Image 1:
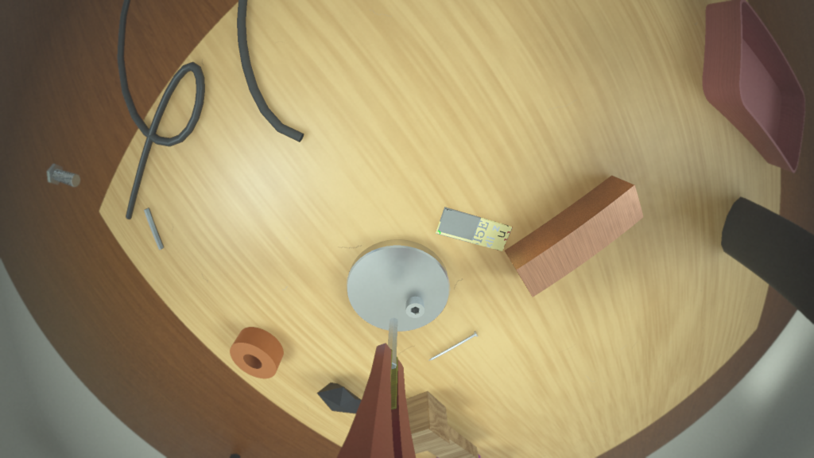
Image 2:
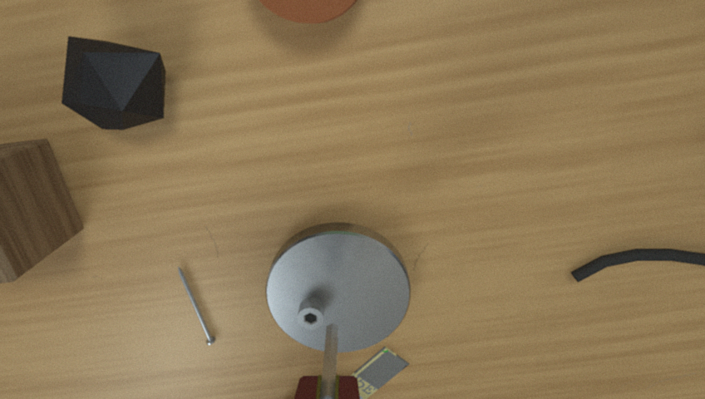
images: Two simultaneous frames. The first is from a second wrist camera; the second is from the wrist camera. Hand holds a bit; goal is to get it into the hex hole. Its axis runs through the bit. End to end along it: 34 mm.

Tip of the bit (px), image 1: (393, 320)
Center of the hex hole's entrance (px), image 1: (415, 310)
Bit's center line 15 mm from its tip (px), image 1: (392, 339)
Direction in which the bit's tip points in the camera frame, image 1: [0.00, -0.38, 0.93]
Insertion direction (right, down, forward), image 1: [0.00, -0.38, 0.93]
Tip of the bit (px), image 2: (332, 328)
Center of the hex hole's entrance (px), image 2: (310, 318)
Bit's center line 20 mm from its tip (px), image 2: (329, 367)
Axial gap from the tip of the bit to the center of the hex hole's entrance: 16.1 mm
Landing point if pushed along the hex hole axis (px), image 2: (334, 302)
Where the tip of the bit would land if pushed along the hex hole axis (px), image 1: (394, 303)

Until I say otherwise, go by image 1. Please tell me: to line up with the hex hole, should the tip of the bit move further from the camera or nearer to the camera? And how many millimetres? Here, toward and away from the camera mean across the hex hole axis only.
5.4 mm further

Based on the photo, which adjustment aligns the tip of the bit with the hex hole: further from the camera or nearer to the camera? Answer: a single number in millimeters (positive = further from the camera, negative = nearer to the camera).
5.4

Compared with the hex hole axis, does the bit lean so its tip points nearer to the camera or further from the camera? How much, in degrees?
0 deg
